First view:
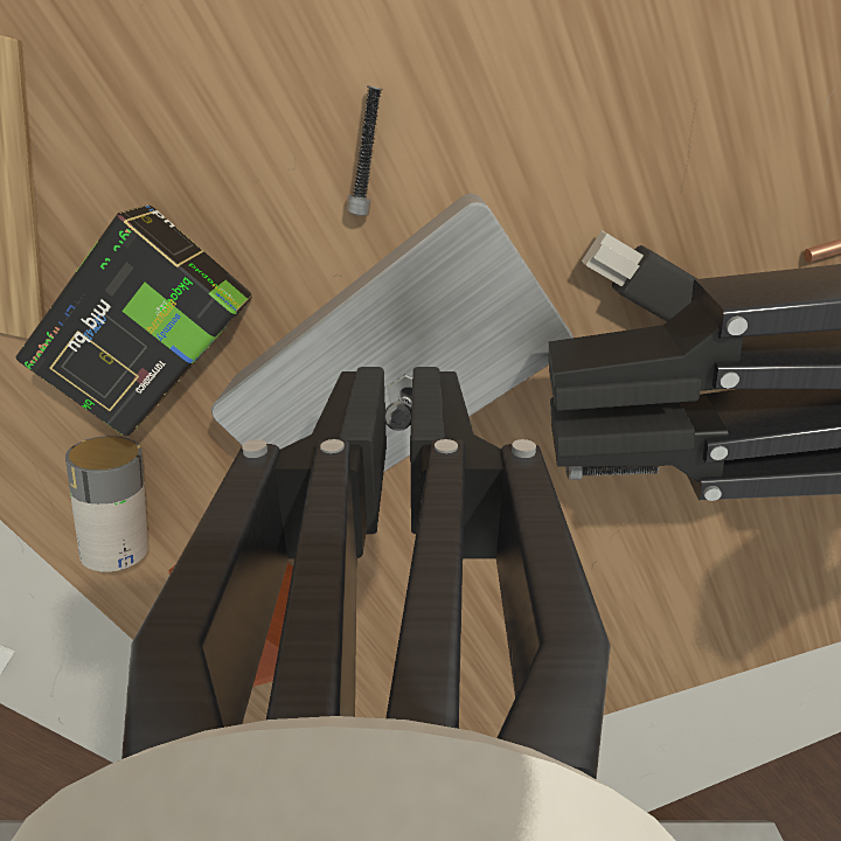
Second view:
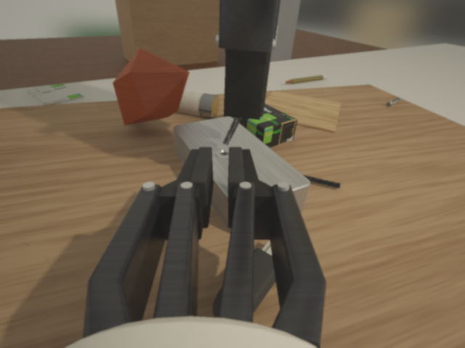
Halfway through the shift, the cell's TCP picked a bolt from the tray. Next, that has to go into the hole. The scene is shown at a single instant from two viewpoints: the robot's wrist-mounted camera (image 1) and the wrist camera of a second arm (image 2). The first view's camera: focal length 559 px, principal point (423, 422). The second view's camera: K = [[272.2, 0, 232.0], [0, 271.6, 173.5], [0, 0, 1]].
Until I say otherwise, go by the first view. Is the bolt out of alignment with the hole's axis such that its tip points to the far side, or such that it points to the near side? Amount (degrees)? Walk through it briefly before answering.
Tip at (404, 404)
30 mm back along its center line: (399, 414)
If it were straight, that would be at (401, 450)
The difference has a component of 33.2 px to the near side
At about 3.13 px/mm, that's 33.2 / 3.13 = 10.6 mm
Its rear end leans asin(10.6 / 30) = 21° that way, so its tip points to the far side
=> 21° to the far side

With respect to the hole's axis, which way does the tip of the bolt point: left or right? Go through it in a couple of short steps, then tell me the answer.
Tip at (404, 404)
30 mm back along its center line: (399, 414)
If it were straight, that would be at (401, 450)
The difference has a component of 4.0 px left
At about 3.59 px/mm, that's 4.0 / 3.59 = 1.1 mm
Its rear end leans asin(1.1 / 30) = 2° that way, so its tip points right
=> right
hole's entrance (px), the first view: (408, 395)
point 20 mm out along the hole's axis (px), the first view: (406, 423)
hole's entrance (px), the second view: (224, 152)
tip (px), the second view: (225, 143)
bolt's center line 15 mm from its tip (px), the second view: (233, 126)
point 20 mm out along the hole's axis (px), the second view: (225, 128)
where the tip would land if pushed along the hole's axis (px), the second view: (224, 152)
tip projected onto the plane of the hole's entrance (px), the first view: (405, 394)

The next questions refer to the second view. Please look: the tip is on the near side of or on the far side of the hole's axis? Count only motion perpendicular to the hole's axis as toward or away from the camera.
far side
